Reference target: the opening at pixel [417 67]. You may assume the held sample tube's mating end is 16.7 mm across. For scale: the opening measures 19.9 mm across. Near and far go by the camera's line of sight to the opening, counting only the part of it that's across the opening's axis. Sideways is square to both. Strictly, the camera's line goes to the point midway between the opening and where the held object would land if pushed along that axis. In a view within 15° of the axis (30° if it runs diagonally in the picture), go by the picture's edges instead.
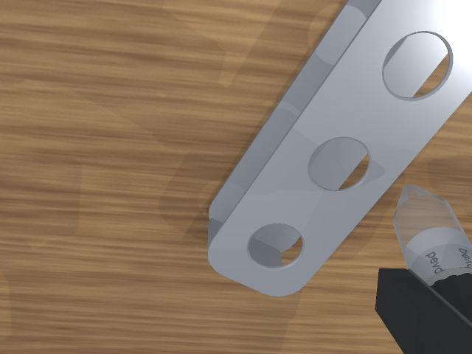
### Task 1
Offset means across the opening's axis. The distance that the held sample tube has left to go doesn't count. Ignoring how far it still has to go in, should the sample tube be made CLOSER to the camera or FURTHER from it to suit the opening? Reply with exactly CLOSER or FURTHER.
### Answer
CLOSER

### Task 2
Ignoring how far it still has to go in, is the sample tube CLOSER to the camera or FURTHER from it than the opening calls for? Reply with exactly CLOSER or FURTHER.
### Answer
FURTHER

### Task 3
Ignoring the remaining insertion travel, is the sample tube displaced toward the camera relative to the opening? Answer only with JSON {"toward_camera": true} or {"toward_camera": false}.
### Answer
{"toward_camera": false}

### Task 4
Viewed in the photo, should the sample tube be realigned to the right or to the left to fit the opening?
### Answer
Right

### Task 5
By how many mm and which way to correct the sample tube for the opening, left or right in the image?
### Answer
26.1 mm right

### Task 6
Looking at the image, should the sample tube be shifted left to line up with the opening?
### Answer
No

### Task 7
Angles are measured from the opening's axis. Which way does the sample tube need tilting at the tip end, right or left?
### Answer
Left

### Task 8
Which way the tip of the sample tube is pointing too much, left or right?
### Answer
It points too much to the right.

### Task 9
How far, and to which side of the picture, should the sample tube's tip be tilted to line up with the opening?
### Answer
7° to the left
